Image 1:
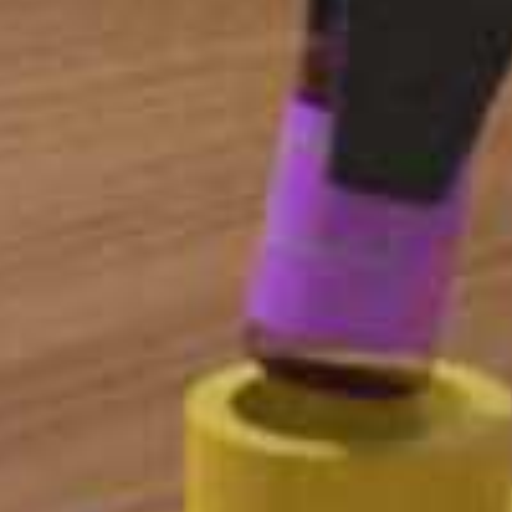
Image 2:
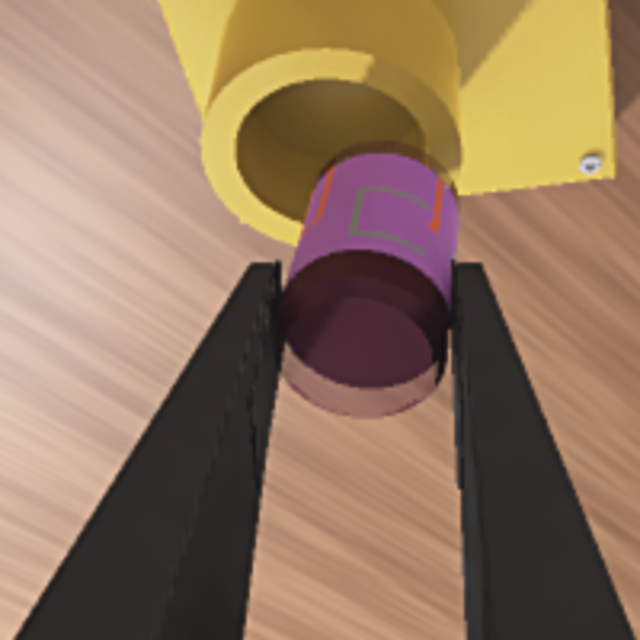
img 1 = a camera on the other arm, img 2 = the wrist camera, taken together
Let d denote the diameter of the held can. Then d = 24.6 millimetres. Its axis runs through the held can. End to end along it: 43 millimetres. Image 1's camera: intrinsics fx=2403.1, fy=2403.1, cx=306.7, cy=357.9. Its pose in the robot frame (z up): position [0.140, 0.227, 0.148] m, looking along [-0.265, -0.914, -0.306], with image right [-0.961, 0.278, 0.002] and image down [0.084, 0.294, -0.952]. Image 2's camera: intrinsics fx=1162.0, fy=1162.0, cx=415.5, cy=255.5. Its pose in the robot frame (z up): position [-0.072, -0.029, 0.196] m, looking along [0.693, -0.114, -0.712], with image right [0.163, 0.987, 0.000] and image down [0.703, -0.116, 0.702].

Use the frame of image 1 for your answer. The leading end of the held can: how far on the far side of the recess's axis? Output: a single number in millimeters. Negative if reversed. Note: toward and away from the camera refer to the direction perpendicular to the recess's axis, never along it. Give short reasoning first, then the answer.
Image 1: leading end at (333, 378), recess at (350, 402)
Image 2: leading end at (387, 199), recess at (331, 157)
Let g be the gap along the axis, d the offset away from image 1's camera, and s the offset to the right in image 1
s ≈ -2.4 mm
In image 1 it looks 3.1 mm out along the axis: 0.95 g + 0.32 d = 3.1
In image 2 it looks 9.8 mm across the axis (right is positive): -1.0 d + 0.02 s = 9.8
Solving: g = 6.6 mm, d = -9.8 mm
Final answer: -9.8
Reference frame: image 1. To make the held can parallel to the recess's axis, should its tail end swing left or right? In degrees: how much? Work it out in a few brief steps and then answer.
Leading end at (333, 378)
20 mm back along its center line: (363, 227)
If it were straight, that would be at (333, 228)
The difference has a component of 29.6 px right
At about 7.87 px/mm, that's 29.6 / 7.87 = 3.8 mm
Its tail end leans asin(3.8 / 20) = 11° that way, so its leading end points left
Final answer: Left, 11°
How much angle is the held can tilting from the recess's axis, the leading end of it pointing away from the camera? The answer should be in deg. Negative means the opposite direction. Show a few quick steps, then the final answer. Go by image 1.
If it were straight, the held can would be seen about 72° from end-on
It's seen about 78° from end-on
Its tail end leans 78 - 72 = 6° away from the camera, so its leading end points toward the camera
Final answer: -6
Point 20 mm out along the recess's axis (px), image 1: (351, 257)
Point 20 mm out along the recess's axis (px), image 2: (325, 239)
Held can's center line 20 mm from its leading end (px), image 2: (375, 265)
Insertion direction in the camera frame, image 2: [0.00, -0.70, 0.71]
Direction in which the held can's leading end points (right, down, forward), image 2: [0.07, -0.54, 0.84]
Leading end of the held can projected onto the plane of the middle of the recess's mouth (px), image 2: (387, 174)
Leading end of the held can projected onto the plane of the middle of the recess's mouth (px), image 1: (332, 426)
